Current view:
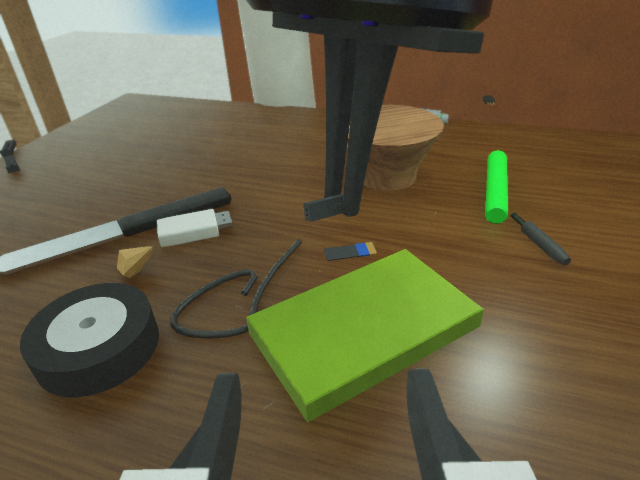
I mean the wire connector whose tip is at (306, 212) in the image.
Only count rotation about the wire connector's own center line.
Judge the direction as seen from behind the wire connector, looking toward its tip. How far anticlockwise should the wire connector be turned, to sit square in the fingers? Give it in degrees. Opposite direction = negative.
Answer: 15
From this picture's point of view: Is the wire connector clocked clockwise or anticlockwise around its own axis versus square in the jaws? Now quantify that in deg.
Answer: 15° anticlockwise
